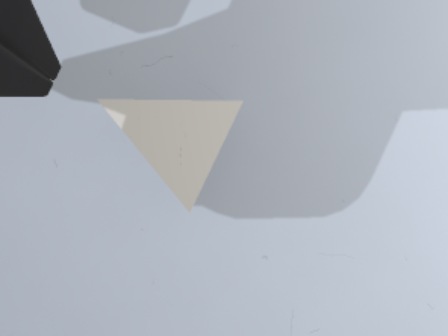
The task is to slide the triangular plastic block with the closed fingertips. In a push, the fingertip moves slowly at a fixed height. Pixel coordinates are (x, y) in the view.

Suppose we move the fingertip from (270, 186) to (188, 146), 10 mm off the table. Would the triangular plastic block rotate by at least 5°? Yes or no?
No
